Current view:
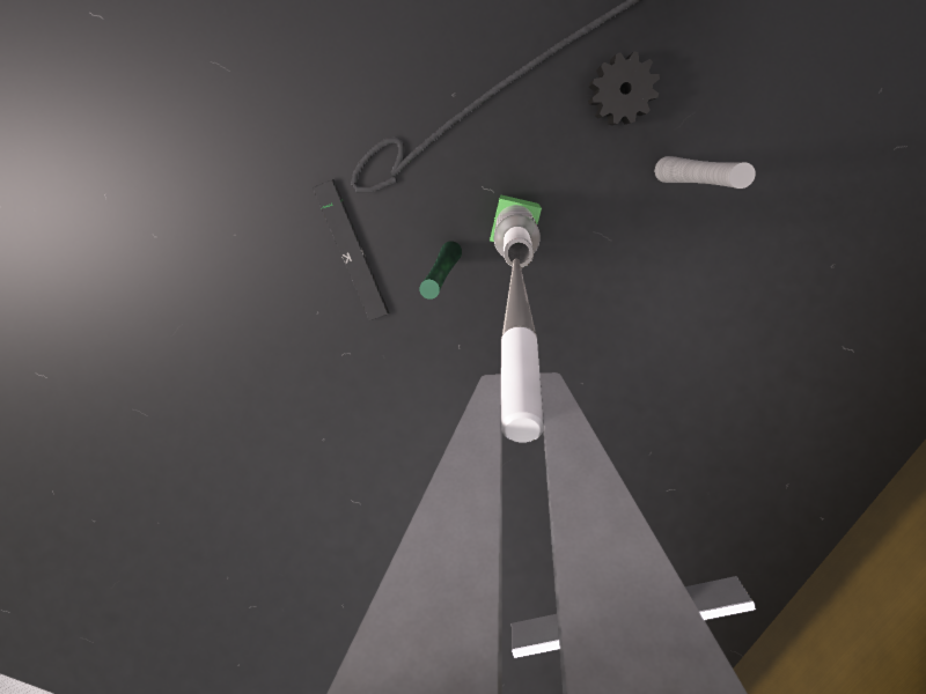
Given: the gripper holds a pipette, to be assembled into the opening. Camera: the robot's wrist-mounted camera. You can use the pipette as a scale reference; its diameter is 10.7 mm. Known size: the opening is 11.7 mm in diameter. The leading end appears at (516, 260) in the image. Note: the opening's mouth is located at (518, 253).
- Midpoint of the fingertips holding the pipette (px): (520, 378)
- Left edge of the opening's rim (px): (507, 253)
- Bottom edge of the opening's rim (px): (518, 264)
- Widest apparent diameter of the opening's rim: 22 px
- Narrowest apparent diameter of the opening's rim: 21 px
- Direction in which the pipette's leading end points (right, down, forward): [0.07, -0.61, 0.79]
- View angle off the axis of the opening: 10°
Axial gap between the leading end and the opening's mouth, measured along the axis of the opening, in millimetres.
Can't tell exactly from nearly end-on: probably 81 to 112 mm. A side view would help.
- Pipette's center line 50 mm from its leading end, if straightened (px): (519, 291)
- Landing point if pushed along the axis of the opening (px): (513, 230)
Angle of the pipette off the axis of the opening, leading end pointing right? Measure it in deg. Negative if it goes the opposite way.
-1
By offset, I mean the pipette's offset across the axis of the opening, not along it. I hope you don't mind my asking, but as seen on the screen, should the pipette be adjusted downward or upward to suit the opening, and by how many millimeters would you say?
Downward, 12.2 mm
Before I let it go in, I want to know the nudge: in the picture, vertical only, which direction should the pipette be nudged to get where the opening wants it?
Down
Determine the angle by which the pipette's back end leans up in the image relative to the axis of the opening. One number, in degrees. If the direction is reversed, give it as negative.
-18
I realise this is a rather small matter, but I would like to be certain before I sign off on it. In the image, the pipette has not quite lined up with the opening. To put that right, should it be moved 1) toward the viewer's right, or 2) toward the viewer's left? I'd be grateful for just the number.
1
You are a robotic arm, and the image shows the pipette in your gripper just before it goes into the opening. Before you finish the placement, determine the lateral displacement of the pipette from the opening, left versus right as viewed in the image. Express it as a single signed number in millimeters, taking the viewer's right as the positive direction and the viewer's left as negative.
-3.1 mm
